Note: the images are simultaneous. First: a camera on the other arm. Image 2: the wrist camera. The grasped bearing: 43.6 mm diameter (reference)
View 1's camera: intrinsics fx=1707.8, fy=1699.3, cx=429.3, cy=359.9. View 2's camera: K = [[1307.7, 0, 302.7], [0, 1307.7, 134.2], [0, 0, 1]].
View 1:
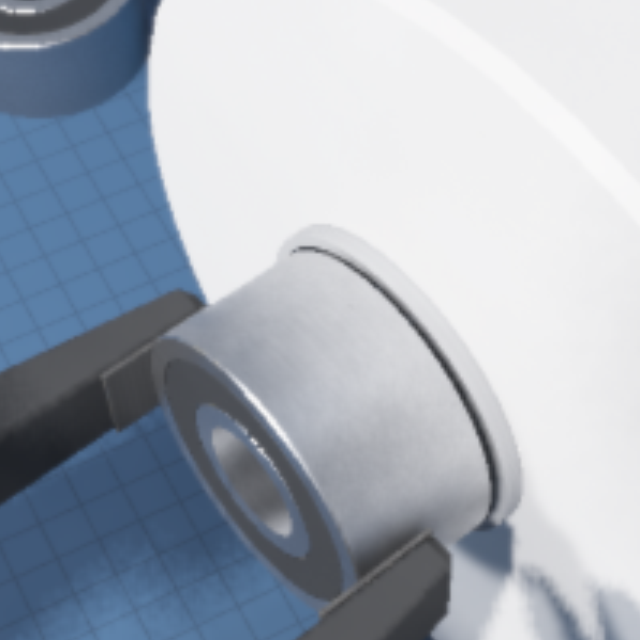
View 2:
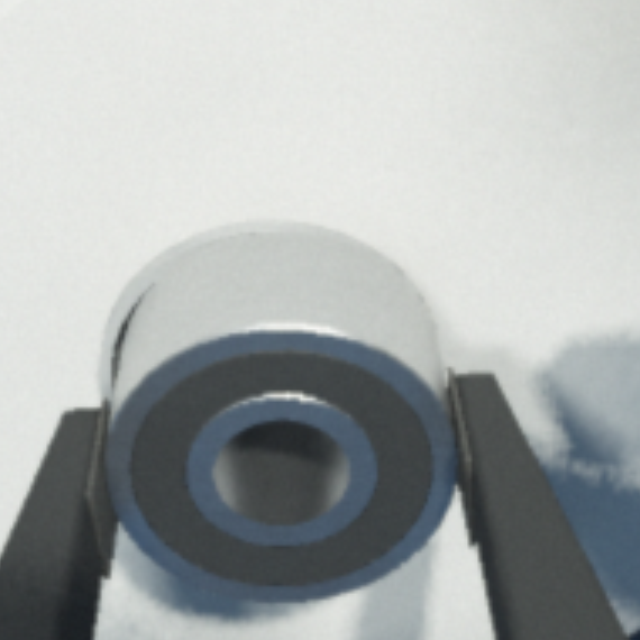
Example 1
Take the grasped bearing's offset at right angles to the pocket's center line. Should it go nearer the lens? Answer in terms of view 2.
No
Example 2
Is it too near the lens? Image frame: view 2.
Yes
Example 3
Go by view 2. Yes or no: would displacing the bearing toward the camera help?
No
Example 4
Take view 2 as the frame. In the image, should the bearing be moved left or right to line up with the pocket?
Left
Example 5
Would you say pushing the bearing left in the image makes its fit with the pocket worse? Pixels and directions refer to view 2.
No
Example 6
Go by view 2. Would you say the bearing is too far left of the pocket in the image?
No
